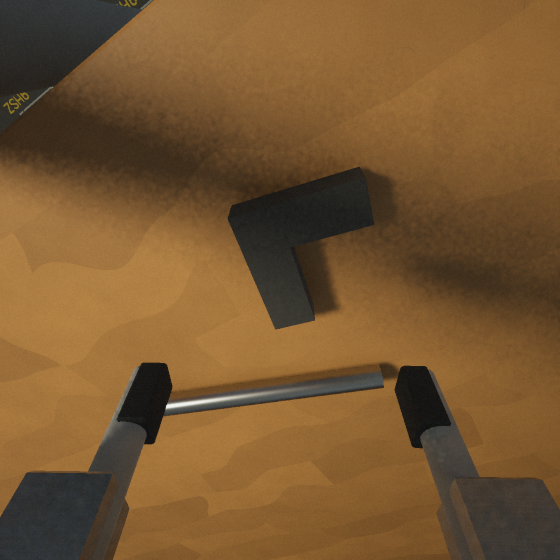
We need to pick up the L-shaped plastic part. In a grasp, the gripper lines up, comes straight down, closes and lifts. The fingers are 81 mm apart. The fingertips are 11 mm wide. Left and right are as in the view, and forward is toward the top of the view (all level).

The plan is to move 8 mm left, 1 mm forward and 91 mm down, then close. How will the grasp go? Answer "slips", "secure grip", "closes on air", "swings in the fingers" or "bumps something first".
closes on air

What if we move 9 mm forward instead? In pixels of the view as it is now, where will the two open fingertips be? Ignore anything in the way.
(166, 358) and (401, 361)

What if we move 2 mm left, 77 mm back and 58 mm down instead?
(213, 387) and (346, 389)

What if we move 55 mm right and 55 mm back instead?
(314, 461) and (497, 464)

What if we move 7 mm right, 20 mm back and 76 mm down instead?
(223, 295) and (367, 296)

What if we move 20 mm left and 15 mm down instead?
(129, 345) and (335, 348)

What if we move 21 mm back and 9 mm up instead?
(173, 431) and (392, 434)

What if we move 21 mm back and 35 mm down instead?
(197, 347) and (369, 349)
